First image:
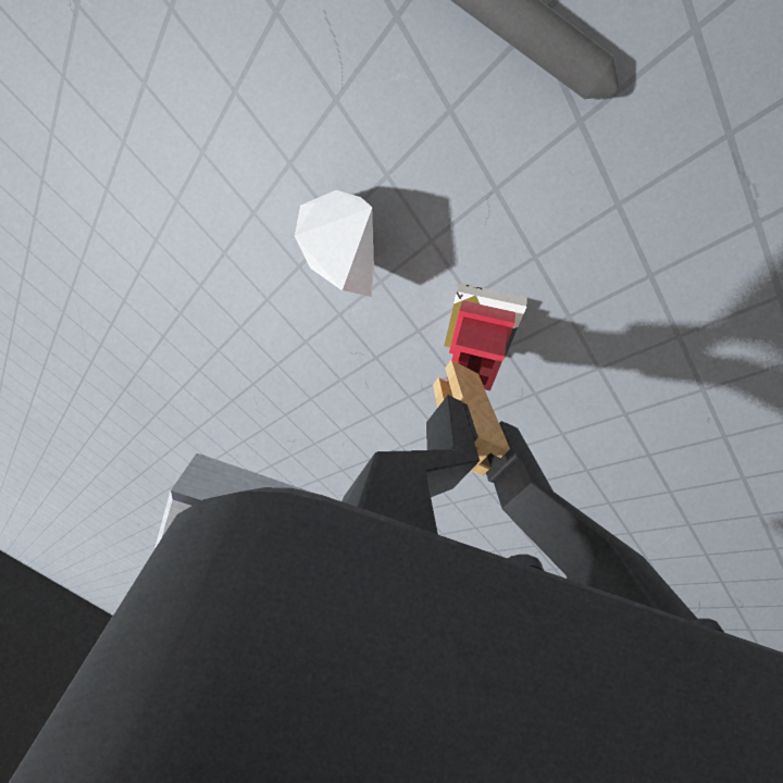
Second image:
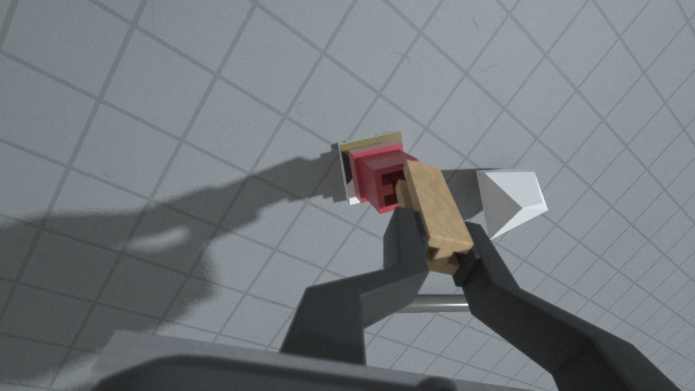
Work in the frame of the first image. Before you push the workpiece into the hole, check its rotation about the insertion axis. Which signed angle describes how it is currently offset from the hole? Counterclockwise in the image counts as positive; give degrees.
-23°
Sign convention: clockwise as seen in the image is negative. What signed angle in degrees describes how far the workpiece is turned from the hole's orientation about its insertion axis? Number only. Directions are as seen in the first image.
-23
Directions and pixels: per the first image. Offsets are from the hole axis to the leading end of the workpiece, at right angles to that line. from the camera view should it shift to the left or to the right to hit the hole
to the right
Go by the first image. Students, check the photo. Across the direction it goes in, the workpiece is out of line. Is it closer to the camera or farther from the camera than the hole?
Farther
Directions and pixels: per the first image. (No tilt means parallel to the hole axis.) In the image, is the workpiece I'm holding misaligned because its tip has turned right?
No
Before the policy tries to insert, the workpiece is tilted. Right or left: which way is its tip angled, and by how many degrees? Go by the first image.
Left, 16 degrees
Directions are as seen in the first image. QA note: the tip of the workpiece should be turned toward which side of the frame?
Right
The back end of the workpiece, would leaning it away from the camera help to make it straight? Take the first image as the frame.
Yes
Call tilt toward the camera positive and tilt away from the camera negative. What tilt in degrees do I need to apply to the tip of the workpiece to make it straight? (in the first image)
+12°
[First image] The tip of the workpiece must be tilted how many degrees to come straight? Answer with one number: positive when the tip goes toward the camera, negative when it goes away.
+12°
